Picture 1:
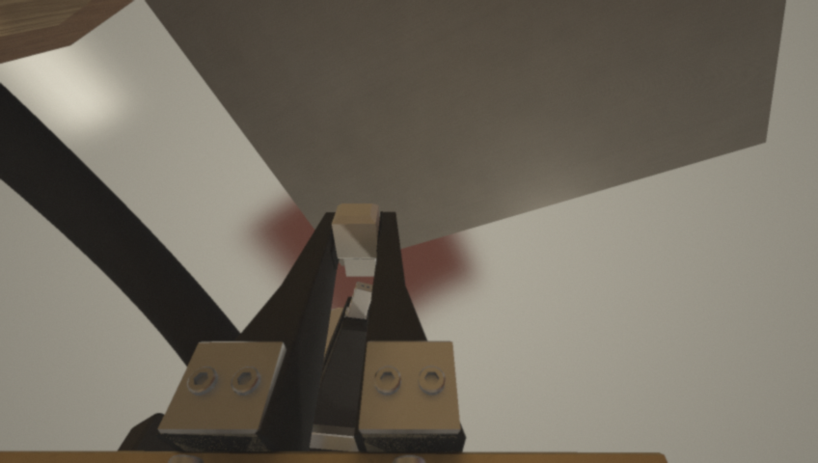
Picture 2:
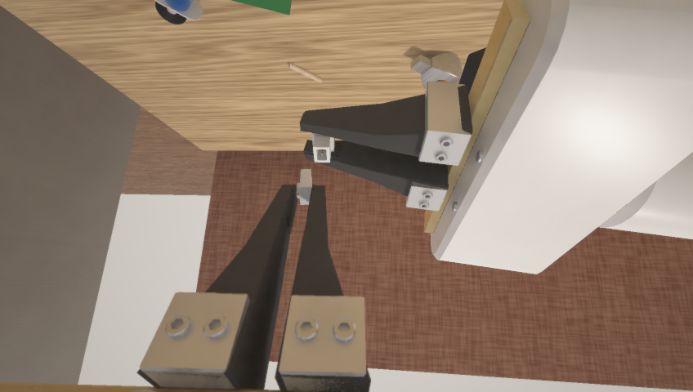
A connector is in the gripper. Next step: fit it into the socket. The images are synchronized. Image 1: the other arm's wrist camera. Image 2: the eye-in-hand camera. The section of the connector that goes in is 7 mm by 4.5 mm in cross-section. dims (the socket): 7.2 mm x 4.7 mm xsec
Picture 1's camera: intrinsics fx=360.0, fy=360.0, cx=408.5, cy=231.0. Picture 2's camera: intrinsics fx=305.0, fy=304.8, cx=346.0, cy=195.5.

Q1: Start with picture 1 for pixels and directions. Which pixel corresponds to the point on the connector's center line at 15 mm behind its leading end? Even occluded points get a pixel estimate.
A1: [356, 315]
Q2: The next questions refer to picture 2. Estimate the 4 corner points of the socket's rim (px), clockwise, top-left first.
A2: [316, 149], [326, 149], [327, 160], [317, 160]
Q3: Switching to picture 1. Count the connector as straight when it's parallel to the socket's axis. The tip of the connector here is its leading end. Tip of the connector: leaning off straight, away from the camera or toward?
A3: Away
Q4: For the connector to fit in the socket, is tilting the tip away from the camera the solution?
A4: No
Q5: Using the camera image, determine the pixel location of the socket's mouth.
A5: [362, 268]
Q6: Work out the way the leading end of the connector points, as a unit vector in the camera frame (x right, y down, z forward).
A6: [0.30, -0.84, -0.46]
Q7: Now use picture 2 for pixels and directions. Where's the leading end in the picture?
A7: [306, 175]
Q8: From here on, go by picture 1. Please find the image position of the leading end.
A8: [365, 286]
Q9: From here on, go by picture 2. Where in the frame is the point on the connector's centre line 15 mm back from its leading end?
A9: [305, 194]
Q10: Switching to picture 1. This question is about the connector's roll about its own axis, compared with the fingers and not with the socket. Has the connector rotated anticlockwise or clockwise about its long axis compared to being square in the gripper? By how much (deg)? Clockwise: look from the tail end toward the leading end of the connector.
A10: Anticlockwise, 1 degree
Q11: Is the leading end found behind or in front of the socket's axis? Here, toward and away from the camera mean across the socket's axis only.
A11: Behind
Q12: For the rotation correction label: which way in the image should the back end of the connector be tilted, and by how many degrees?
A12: Right, 19°
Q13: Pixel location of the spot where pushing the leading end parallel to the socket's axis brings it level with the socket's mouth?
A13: [361, 258]
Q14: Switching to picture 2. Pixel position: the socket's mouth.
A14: [321, 155]
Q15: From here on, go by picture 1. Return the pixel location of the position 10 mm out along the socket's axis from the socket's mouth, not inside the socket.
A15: [365, 289]
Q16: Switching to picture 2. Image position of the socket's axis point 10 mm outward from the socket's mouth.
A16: [320, 170]
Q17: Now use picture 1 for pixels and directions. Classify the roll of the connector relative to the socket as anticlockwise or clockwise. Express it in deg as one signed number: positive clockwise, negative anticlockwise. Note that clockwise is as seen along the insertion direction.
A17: 0
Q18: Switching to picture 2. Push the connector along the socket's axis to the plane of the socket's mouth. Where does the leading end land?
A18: [309, 153]
